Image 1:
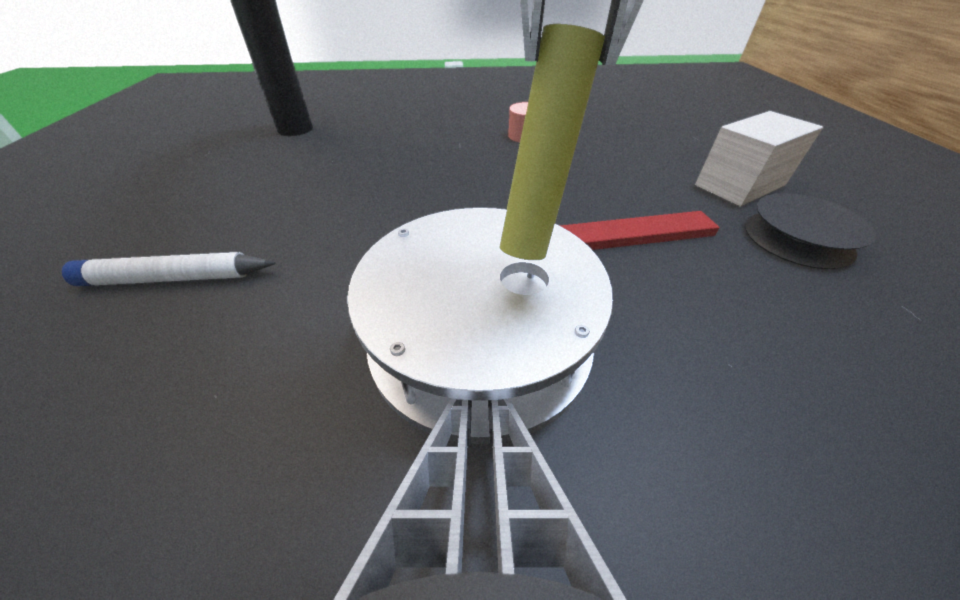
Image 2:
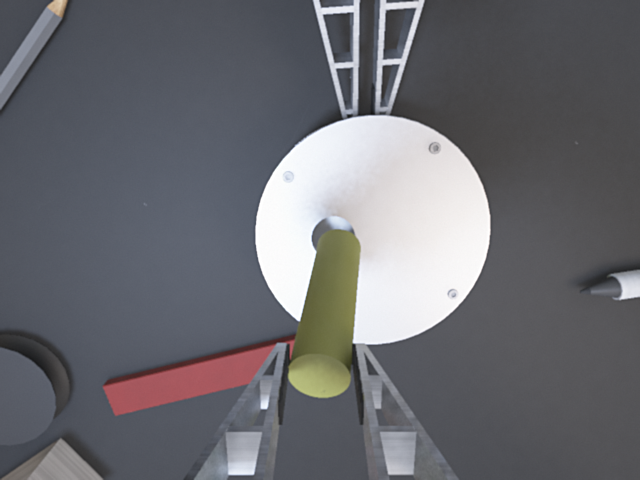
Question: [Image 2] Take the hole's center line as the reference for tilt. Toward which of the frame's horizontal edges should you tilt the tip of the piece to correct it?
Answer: Toward the bottom edge
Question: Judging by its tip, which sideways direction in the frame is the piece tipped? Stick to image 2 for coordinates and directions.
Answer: Right
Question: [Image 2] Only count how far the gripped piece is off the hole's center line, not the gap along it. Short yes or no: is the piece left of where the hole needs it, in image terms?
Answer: No
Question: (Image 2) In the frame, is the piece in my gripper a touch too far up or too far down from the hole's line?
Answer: down
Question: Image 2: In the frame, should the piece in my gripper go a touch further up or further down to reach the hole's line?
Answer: up
